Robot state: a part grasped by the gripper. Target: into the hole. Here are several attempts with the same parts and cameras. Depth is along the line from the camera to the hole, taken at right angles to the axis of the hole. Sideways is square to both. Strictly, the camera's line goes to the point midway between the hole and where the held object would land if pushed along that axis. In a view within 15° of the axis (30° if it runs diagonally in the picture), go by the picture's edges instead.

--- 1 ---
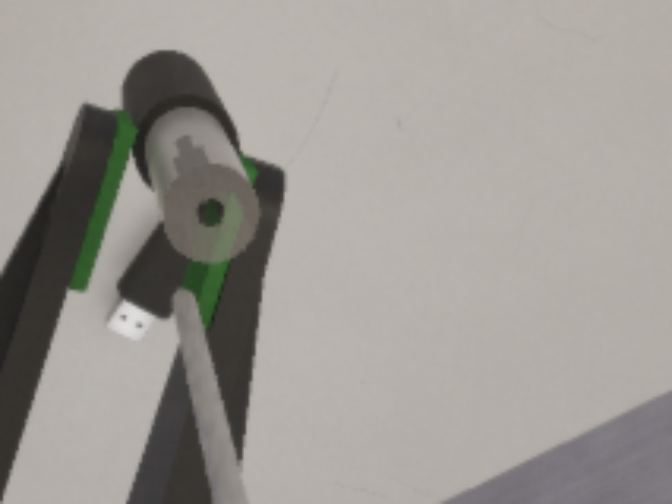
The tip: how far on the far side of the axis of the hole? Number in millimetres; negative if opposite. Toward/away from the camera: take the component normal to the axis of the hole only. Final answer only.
5
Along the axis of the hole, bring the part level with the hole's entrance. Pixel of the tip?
[175, 270]
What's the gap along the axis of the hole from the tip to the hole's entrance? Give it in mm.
6 mm

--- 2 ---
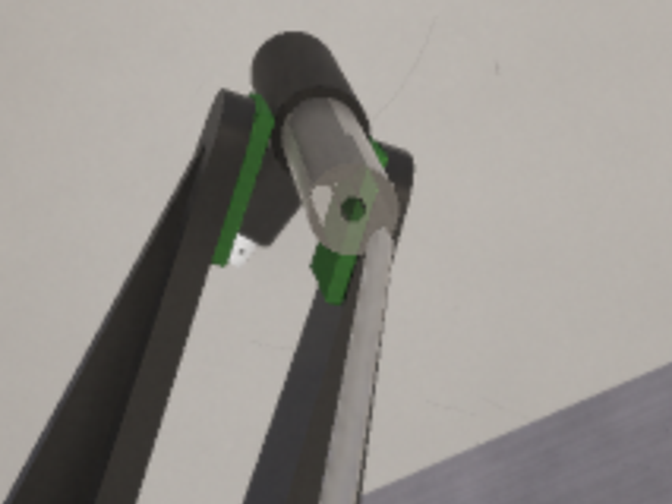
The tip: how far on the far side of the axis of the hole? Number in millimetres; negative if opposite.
-4
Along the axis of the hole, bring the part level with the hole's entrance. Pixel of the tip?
[354, 168]
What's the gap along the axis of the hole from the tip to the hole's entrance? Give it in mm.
19 mm

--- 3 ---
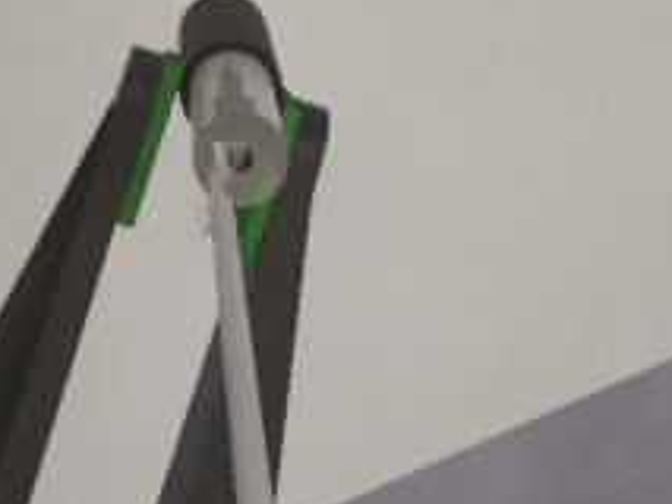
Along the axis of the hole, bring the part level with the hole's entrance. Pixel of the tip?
[216, 159]
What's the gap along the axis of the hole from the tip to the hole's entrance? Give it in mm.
10 mm

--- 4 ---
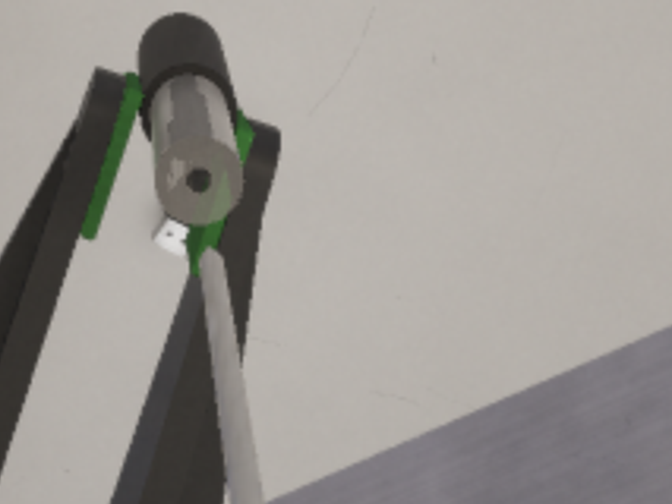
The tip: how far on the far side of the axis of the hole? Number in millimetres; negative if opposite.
0
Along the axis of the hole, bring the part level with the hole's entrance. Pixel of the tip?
[198, 180]
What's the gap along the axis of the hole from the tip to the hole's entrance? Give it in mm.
21 mm

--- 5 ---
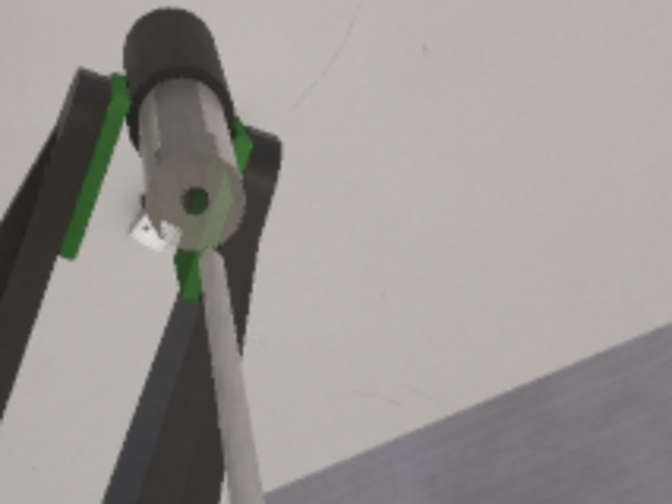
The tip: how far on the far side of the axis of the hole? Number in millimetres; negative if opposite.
4
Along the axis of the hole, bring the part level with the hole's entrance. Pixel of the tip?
[207, 240]
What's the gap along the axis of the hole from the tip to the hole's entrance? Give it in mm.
2 mm

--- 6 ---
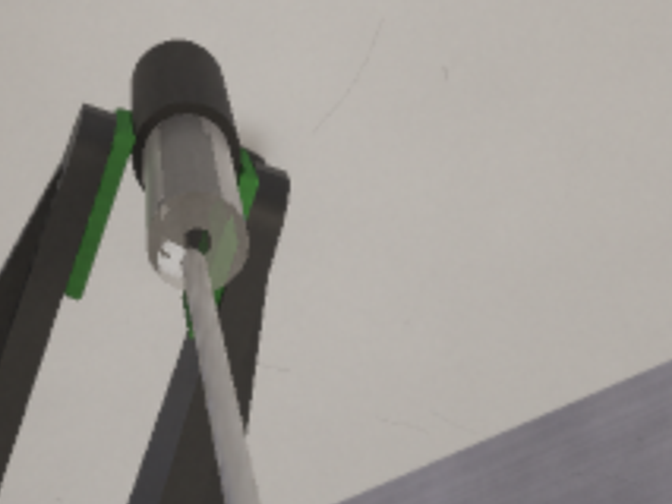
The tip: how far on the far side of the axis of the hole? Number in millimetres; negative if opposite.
0
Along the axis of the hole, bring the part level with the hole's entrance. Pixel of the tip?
[190, 247]
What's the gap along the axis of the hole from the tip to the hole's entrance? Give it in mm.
0 mm

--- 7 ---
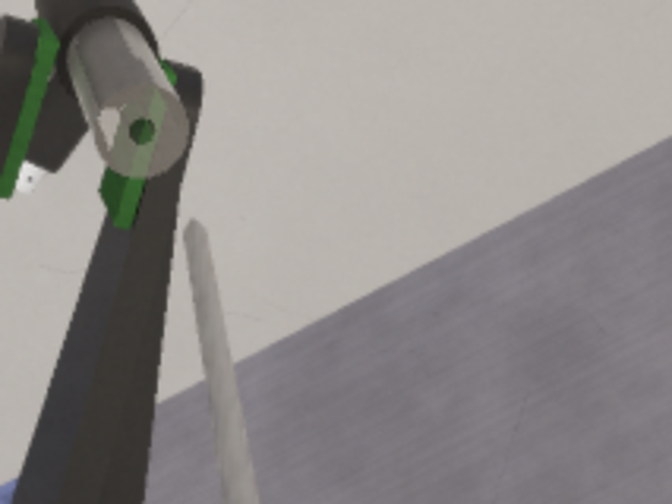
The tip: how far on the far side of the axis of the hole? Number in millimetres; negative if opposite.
7
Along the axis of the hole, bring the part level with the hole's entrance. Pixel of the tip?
[173, 180]
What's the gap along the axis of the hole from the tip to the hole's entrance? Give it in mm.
11 mm

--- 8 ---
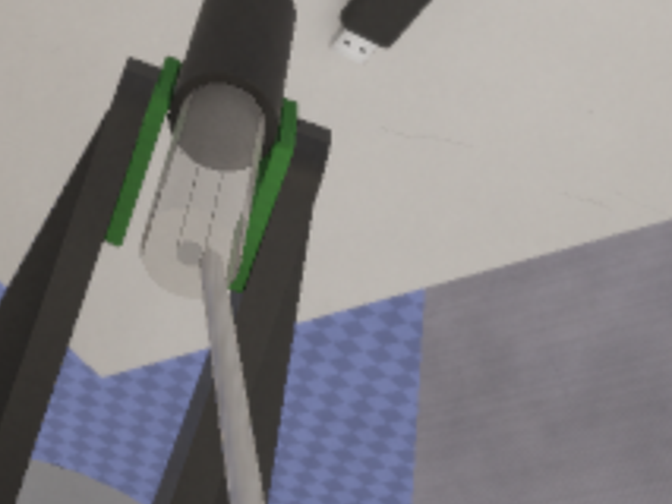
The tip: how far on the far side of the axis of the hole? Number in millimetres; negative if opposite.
-2
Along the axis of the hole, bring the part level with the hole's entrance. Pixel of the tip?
[210, 244]
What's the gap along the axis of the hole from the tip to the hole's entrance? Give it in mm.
1 mm
